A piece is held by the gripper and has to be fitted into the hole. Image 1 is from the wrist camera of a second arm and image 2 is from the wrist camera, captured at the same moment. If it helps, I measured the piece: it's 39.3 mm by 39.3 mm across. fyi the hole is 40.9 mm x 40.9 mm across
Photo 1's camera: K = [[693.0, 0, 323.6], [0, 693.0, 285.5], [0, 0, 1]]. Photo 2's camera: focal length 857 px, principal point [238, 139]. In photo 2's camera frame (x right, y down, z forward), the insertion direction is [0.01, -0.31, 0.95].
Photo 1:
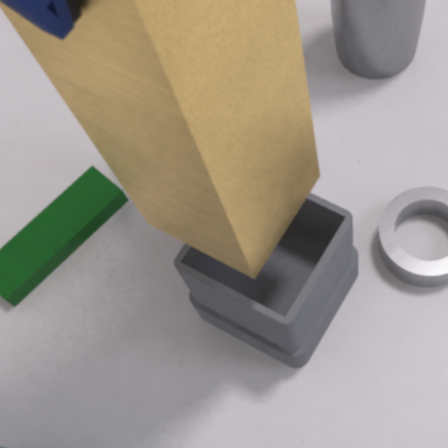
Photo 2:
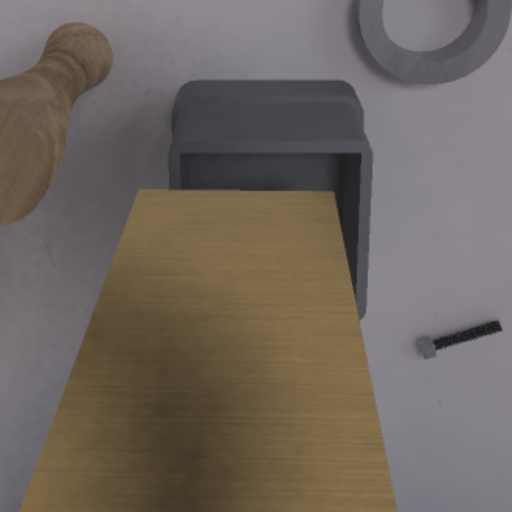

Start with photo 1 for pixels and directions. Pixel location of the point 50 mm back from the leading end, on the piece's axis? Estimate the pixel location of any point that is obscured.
[196, 102]
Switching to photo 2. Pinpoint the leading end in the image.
[236, 277]
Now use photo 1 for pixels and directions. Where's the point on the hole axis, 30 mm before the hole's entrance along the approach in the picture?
[251, 196]
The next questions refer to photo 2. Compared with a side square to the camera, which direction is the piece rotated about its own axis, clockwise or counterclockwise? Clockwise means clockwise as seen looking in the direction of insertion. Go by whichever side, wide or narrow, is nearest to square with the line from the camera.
Counterclockwise
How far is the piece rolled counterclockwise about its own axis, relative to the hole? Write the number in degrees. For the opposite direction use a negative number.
-0.4
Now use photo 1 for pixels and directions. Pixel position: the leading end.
[234, 199]
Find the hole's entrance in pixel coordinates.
[263, 239]
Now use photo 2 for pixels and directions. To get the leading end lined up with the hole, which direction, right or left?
Right
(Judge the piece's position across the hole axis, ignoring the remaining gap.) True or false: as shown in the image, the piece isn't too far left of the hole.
False
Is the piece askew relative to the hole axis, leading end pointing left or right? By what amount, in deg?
Right, 1.1°
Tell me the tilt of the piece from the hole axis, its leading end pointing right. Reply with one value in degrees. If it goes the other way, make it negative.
1.1
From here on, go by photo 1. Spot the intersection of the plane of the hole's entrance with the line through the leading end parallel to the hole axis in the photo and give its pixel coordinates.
[244, 229]
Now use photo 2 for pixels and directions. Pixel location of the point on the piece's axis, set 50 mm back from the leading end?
[225, 431]
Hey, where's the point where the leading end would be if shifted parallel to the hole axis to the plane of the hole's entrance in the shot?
[237, 235]
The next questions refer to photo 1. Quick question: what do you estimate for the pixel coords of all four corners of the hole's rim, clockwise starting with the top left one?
[244, 168], [345, 216], [285, 317], [180, 262]
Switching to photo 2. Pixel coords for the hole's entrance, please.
[270, 236]
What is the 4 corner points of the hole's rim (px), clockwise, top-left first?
[179, 153], [361, 152], [355, 314], [184, 314]
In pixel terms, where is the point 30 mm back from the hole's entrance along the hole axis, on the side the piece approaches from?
[273, 298]
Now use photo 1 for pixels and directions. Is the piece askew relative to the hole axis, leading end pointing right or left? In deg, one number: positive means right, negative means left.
1.3
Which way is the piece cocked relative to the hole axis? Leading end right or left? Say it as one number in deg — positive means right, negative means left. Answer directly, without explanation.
1.3
